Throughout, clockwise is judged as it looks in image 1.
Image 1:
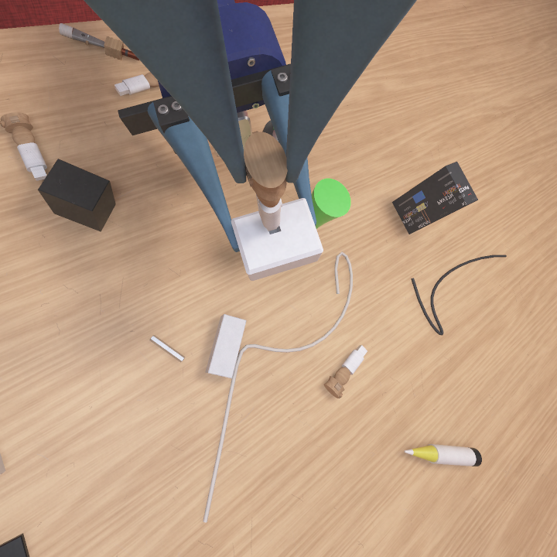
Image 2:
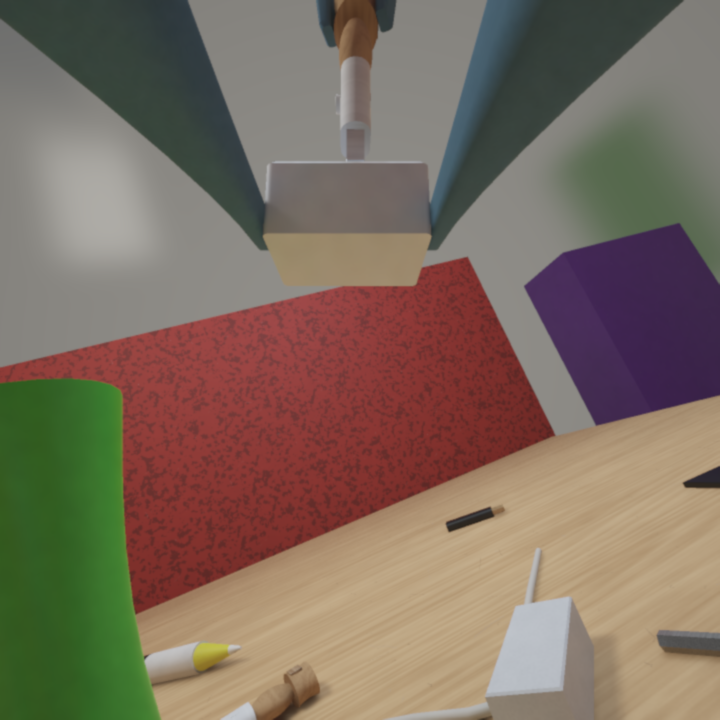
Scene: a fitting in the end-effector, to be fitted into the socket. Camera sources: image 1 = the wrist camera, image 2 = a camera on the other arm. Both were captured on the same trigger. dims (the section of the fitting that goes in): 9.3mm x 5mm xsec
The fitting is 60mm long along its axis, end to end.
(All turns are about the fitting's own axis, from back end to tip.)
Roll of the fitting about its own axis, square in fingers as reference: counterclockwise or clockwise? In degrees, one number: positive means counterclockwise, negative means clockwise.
+18
